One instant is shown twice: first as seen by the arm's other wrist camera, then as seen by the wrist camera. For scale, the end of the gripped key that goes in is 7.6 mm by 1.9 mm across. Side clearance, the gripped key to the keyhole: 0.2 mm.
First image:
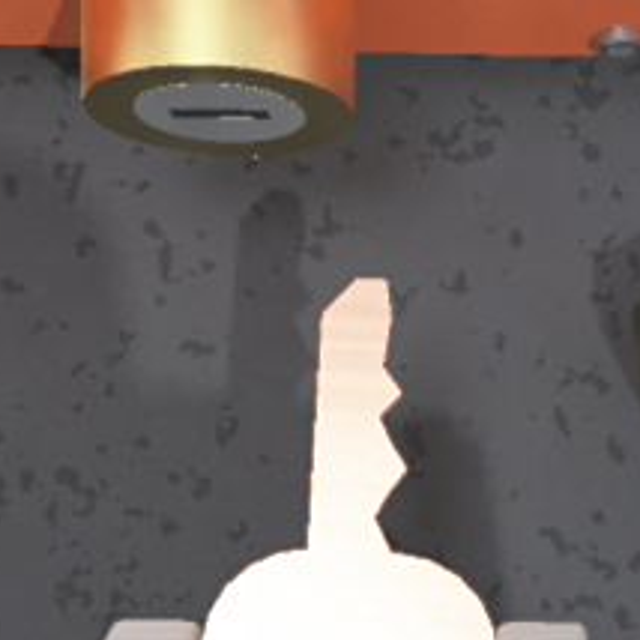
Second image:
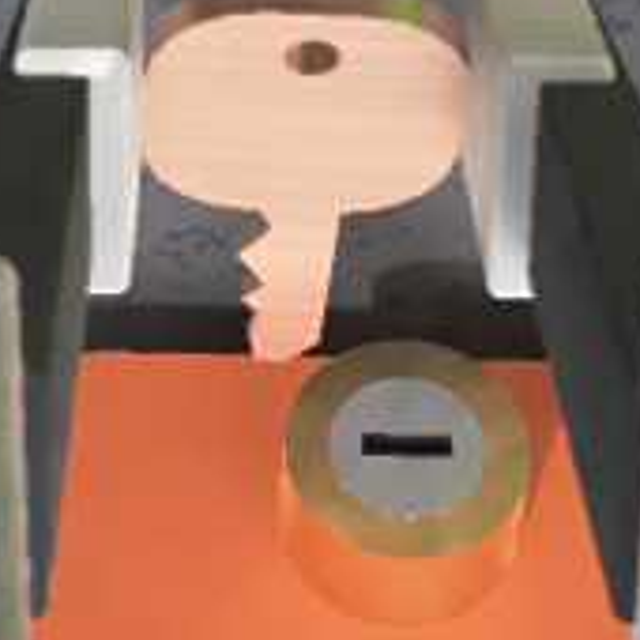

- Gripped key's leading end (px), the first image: [373, 283]
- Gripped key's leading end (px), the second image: [269, 350]
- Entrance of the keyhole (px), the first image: [220, 113]
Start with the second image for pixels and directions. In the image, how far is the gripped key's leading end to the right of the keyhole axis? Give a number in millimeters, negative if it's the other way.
-12.3
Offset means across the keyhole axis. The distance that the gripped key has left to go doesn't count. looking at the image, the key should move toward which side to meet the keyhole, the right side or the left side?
the right side
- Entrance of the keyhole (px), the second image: [407, 445]
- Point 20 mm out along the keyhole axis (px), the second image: [423, 310]
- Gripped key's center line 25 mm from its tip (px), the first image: [355, 589]
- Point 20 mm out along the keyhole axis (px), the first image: [219, 360]
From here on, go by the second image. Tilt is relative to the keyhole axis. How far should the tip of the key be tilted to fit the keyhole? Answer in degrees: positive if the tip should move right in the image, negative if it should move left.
+3°
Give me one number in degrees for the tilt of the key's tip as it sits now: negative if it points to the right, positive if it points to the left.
+3°
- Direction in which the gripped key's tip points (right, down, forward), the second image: [-0.08, 0.71, 0.70]
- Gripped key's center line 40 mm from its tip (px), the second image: [310, 48]
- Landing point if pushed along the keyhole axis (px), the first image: [373, 117]
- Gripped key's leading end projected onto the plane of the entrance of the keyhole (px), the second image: [265, 439]
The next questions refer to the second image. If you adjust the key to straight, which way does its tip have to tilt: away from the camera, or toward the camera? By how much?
Toward the camera, 3 degrees
